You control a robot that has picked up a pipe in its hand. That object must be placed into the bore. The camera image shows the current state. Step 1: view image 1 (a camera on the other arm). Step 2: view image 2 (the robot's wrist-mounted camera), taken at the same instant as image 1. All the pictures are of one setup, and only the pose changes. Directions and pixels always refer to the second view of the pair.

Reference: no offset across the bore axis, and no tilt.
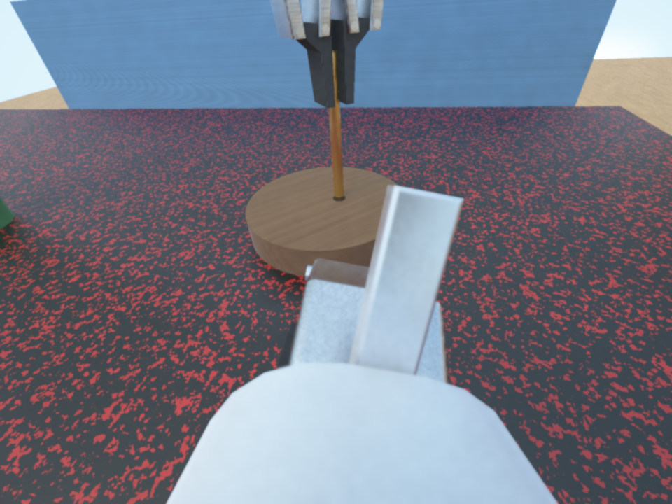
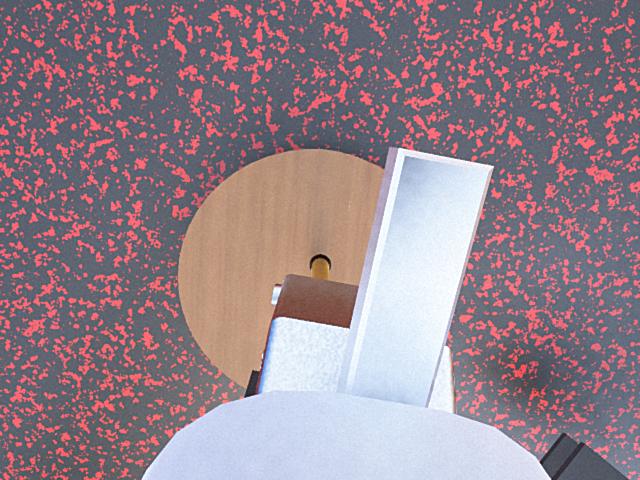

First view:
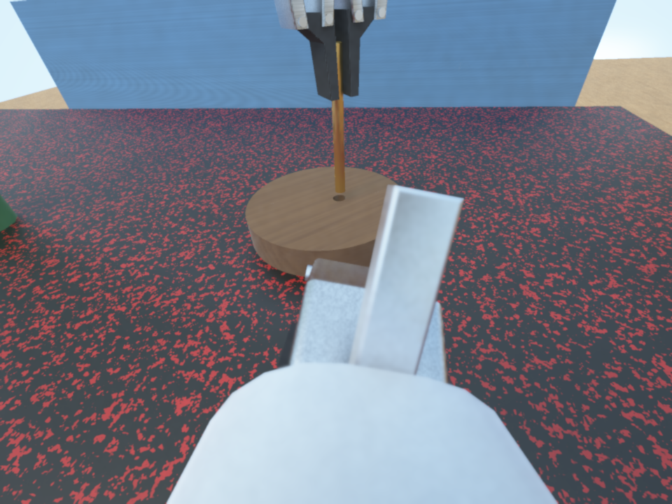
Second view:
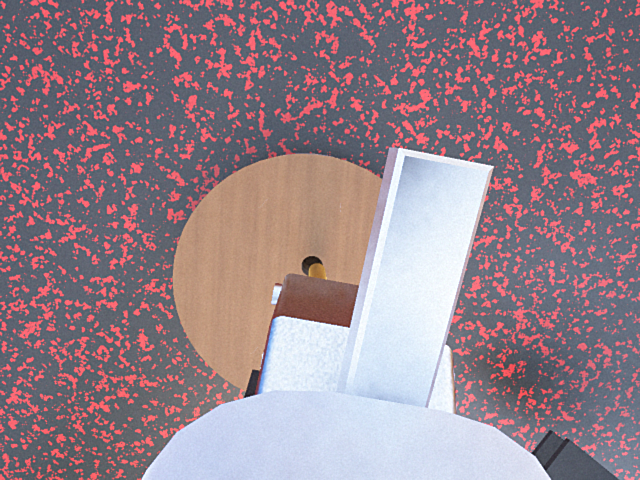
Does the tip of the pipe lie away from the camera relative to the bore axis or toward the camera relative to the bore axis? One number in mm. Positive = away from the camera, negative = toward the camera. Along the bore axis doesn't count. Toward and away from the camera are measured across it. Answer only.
0.4

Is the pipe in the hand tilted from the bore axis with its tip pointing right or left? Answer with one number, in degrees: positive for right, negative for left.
-1

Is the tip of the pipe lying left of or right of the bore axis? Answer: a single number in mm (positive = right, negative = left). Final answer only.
2.4

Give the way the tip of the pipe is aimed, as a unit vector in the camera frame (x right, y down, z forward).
[-0.02, -0.19, 0.98]

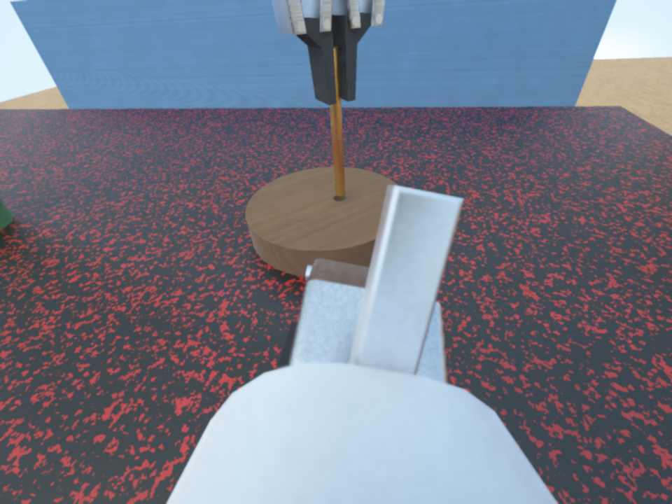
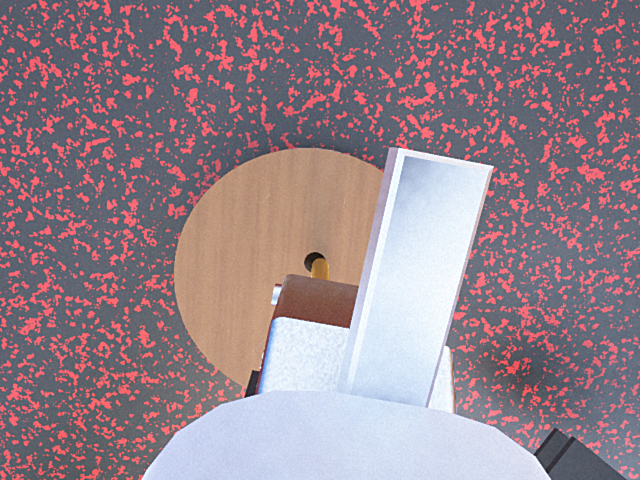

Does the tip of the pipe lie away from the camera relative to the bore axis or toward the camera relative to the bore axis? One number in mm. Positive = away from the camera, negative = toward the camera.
0.5

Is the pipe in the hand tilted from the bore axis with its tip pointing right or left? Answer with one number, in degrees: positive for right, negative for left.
0

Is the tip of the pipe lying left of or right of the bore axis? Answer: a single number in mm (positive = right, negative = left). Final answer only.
2.5

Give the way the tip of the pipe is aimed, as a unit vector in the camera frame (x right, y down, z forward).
[0.00, -0.22, 0.98]
